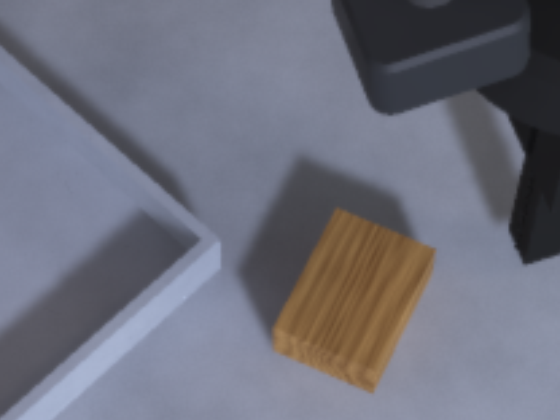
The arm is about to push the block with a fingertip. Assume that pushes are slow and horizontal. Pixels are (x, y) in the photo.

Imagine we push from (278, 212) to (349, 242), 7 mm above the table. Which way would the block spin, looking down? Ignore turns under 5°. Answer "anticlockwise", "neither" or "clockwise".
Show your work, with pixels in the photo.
In the photo, it goes mostly right.
The center of mass is at (354, 300).
The push's line passes above the center of mass.
Pushing right, above the center of mass, turns it clockwise.
Answer: clockwise
